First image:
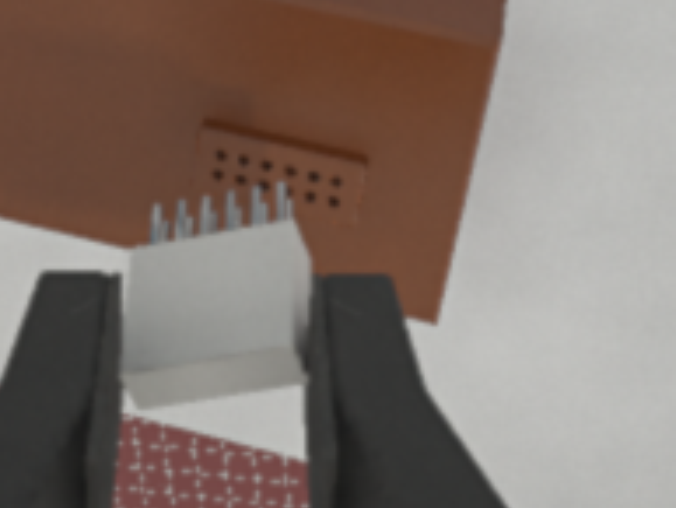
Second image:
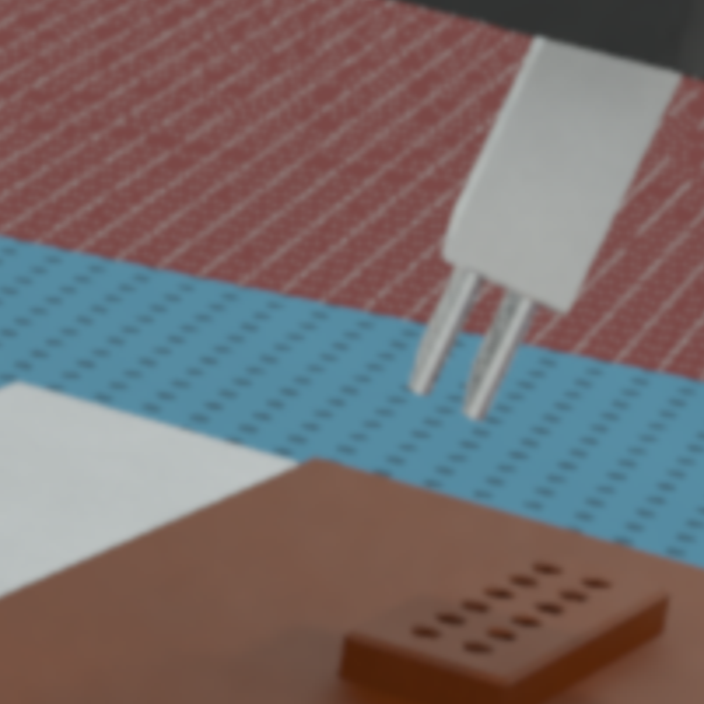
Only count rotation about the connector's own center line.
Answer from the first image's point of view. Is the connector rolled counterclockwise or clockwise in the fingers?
counterclockwise
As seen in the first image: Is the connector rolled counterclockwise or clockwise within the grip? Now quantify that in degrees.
counterclockwise, 18 deg
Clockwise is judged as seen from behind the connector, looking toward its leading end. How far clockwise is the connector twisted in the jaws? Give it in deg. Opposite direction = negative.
-18
